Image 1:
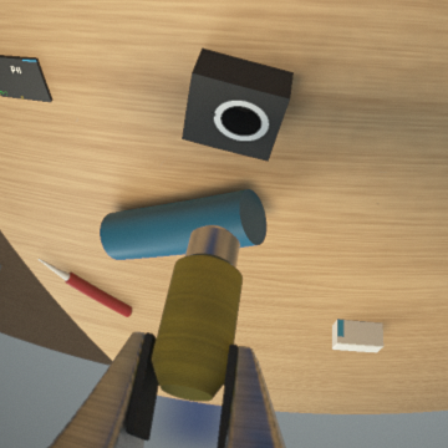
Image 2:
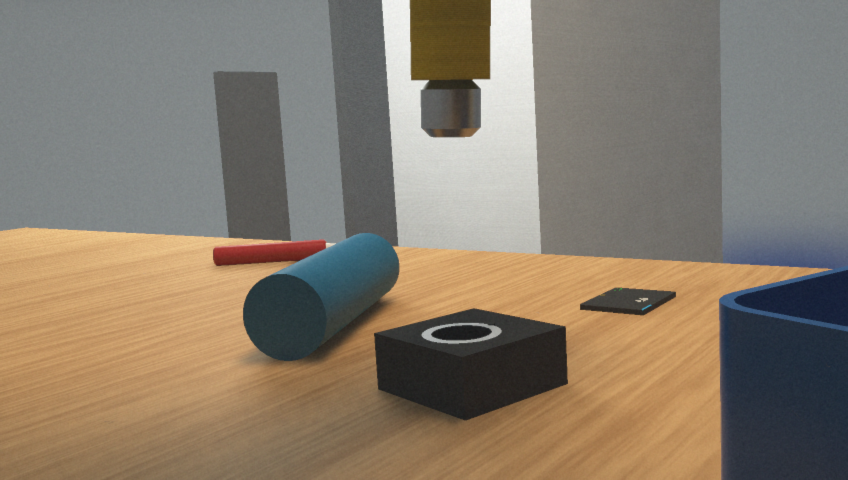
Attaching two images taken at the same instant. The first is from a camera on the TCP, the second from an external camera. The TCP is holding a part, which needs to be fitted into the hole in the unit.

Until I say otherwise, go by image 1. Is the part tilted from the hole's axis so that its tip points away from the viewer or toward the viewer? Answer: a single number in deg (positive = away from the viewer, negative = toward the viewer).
4
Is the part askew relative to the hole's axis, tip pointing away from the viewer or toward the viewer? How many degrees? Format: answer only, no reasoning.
Away, 4°
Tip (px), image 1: (216, 235)
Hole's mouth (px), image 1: (241, 121)
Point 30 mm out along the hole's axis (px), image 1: (227, 183)
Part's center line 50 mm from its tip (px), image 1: (186, 391)
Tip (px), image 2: (451, 136)
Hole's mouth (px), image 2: (461, 332)
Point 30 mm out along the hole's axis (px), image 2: (455, 218)
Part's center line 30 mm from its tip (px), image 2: (450, 13)
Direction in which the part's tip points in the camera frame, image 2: [0.01, 0.98, 0.18]
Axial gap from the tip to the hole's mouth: 50.9 mm
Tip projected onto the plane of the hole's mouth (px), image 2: (462, 332)
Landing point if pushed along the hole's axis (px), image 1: (240, 121)
